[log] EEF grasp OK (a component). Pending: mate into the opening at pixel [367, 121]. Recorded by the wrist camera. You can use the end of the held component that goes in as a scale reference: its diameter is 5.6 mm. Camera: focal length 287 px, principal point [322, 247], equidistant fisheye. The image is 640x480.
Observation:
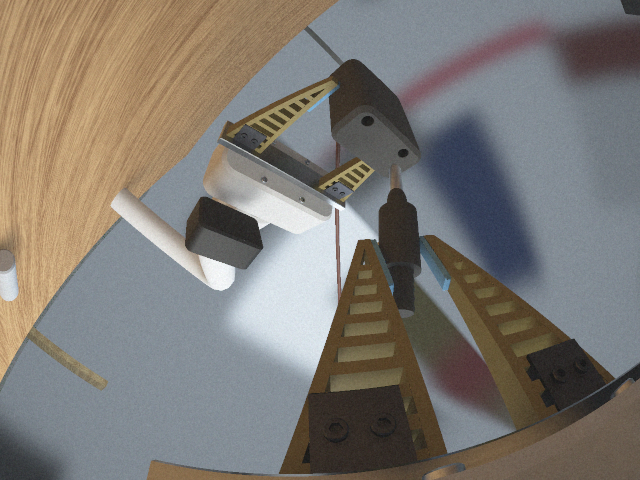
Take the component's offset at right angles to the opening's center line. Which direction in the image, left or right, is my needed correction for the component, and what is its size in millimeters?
Left, 6.8 mm
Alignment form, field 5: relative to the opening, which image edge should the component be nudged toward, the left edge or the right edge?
Left edge
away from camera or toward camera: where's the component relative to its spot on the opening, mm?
away from camera, 13.7 mm
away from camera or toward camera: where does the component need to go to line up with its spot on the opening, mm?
toward camera, 13.7 mm
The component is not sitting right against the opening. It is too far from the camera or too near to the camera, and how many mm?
Too far from the camera, by 13.7 mm.
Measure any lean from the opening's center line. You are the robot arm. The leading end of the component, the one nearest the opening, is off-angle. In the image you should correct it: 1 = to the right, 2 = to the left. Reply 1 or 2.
2
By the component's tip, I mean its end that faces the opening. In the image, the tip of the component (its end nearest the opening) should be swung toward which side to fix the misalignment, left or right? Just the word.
left
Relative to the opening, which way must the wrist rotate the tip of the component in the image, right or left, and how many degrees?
Left, 7 degrees
